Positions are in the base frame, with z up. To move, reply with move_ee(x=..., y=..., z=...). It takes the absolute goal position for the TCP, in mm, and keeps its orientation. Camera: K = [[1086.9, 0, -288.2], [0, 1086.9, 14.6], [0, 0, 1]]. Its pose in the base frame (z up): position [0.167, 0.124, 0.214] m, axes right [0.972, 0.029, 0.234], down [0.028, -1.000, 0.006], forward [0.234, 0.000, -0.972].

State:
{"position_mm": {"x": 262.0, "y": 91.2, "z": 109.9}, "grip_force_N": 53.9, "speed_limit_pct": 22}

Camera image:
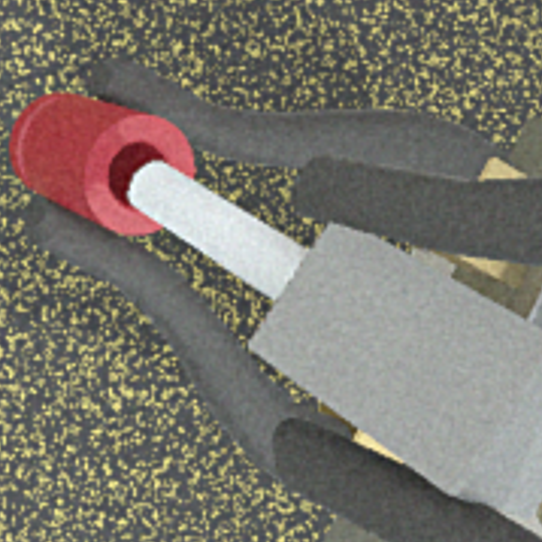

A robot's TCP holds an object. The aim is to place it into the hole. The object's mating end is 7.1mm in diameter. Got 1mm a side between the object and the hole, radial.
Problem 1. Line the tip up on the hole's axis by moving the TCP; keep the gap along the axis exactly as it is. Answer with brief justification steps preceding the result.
Now at {"x": 262.0, "y": 91.2, "z": 109.9}
Move by {"x": 1.9, "y": 0.0, "z": 0.1}
x: 262.0 + 1.9 = 263.9
y: 91.2 + 0.0 = 91.2
z: 109.9 + 0.1 = 110.0
=> move_ee(x=263.9, y=91.2, z=110.0)
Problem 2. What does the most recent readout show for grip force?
53.9 N
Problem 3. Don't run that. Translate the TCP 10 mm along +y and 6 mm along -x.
move_ee(x=256.0, y=101.2, z=109.9)
